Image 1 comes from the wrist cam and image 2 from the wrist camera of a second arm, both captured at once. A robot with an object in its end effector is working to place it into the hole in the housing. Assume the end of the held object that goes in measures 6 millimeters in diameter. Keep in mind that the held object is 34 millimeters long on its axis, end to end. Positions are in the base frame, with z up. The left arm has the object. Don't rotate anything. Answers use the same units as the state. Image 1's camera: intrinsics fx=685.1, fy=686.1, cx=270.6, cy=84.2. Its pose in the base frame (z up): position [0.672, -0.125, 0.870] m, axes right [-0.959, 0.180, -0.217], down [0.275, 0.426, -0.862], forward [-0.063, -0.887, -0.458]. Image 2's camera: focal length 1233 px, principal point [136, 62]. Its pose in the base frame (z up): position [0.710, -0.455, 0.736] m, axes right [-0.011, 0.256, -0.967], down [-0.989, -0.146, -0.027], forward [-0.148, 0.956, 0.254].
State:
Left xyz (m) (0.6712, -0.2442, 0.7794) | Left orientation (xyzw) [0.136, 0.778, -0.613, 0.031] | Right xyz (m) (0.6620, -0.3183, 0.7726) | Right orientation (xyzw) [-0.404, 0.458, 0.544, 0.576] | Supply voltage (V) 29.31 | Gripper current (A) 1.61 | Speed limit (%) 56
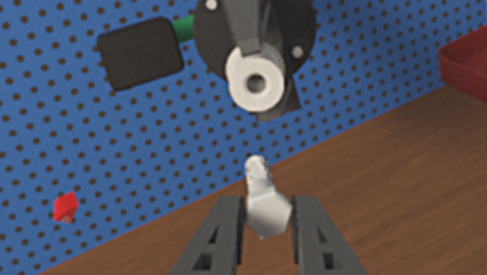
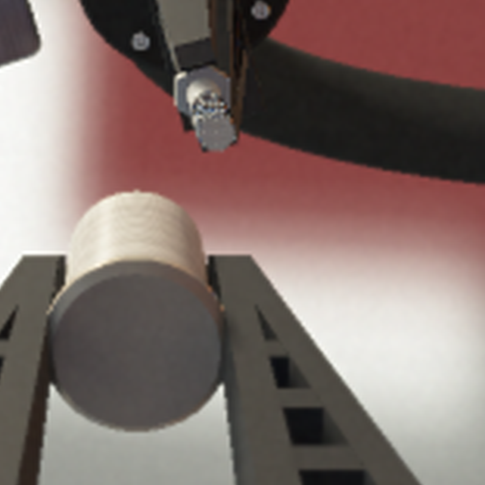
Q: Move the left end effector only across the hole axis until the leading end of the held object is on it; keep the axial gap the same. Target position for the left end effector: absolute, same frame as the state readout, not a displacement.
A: (0.6674, -0.2470, 0.7914)
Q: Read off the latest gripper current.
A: 1.61 A
